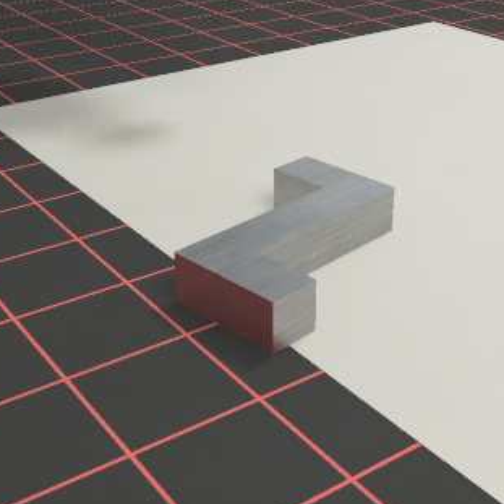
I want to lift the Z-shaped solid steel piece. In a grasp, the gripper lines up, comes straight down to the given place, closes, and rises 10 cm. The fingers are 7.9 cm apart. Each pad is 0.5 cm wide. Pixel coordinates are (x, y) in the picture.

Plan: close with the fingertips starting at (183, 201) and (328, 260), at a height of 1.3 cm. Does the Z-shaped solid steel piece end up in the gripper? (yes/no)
yes
